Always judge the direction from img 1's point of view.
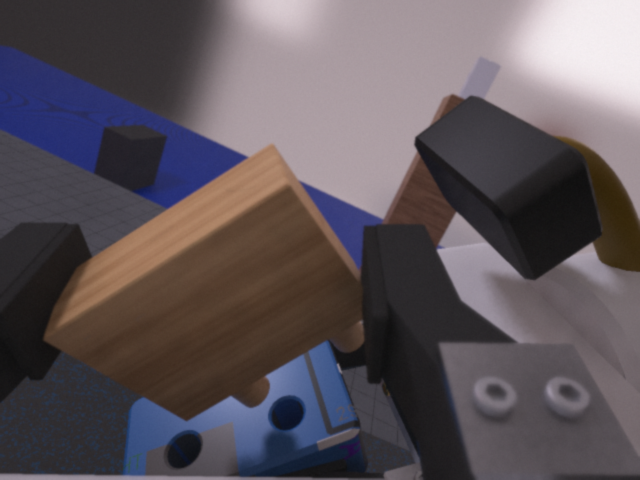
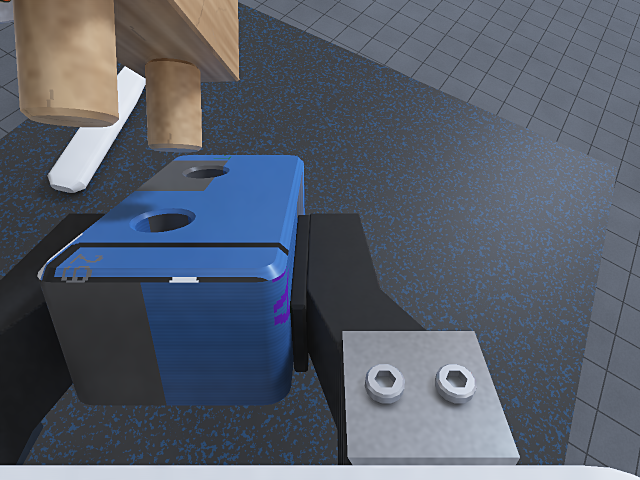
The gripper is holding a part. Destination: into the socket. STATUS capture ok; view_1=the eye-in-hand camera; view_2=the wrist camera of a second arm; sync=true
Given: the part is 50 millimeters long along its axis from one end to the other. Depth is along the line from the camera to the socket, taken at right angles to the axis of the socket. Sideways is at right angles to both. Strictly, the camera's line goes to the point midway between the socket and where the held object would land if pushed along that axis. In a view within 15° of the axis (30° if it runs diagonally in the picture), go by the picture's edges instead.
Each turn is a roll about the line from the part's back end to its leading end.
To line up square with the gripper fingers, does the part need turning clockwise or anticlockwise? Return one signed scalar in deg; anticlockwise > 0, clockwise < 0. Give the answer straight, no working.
-18
